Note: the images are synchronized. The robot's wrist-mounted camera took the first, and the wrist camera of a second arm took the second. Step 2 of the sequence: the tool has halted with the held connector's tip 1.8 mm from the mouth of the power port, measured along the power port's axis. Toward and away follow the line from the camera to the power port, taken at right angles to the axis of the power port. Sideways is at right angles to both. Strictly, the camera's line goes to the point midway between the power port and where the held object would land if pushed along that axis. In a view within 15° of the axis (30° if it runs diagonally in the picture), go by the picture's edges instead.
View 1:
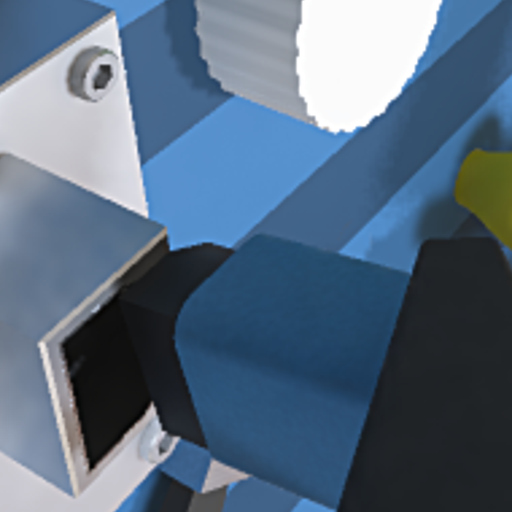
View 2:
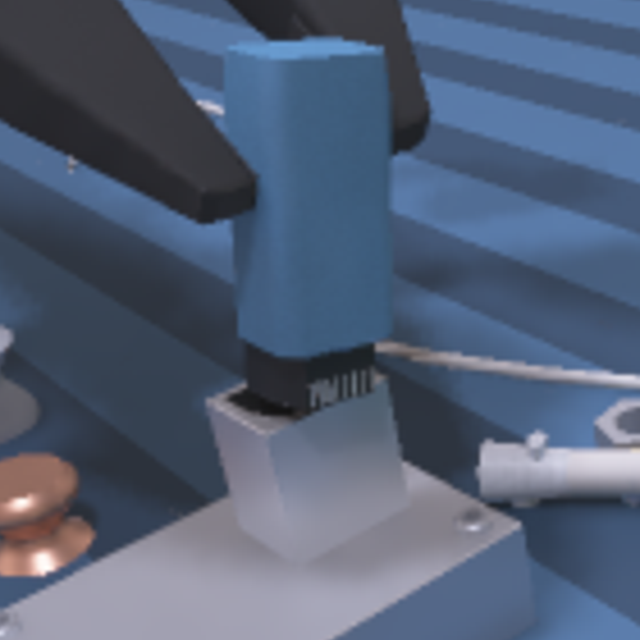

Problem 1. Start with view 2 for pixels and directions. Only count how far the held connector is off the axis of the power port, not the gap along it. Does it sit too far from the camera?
No.
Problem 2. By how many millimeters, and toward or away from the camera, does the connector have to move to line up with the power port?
5.6 mm away from the camera.
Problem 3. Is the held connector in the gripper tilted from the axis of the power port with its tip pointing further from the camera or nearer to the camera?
Nearer
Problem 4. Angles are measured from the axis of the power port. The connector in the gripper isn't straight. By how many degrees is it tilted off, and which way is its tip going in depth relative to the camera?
5°, tip toward the camera
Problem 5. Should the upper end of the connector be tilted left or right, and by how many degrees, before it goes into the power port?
Left, 10 degrees
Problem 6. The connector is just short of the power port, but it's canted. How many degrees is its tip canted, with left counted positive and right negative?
+10°
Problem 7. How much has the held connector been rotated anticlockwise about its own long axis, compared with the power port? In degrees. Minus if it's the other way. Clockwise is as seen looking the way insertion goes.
0
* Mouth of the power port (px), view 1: (124, 362)
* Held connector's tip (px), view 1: (180, 324)
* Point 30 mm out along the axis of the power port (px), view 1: (369, 497)
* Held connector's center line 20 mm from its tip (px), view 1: (331, 376)
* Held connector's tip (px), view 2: (318, 389)
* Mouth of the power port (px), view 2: (295, 387)
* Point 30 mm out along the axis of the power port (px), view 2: (252, 201)
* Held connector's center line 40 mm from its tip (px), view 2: (308, 116)
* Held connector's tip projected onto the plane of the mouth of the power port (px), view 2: (320, 399)
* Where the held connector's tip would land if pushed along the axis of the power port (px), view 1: (167, 318)
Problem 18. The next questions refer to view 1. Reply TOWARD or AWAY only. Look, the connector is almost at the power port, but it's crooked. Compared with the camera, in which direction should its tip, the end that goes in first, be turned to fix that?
TOWARD
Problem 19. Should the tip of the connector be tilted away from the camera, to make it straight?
No
